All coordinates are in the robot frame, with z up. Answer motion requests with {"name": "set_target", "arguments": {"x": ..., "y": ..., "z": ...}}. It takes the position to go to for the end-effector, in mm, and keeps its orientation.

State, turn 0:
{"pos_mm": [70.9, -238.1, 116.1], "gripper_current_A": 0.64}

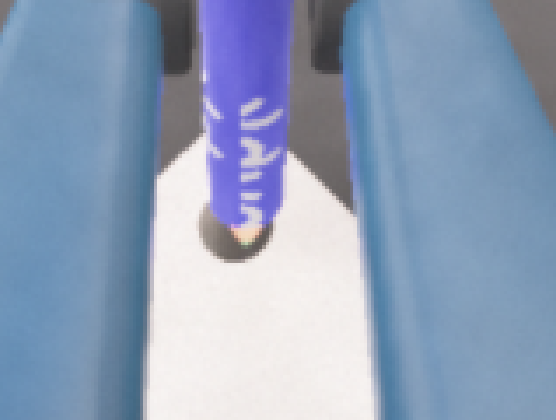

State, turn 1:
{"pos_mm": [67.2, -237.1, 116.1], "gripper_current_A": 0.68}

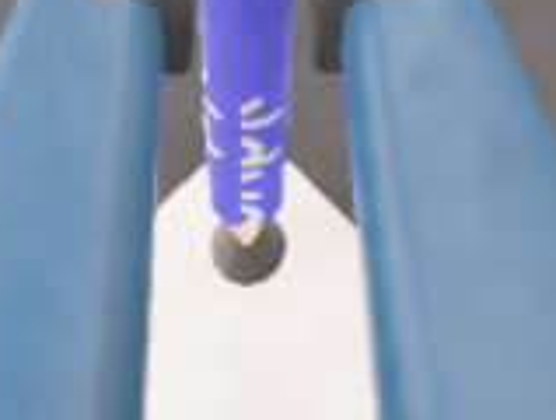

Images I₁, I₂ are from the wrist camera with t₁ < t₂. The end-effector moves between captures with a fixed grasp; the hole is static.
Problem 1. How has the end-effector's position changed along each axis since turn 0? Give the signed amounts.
[-3.7, 1.0, 0.0]
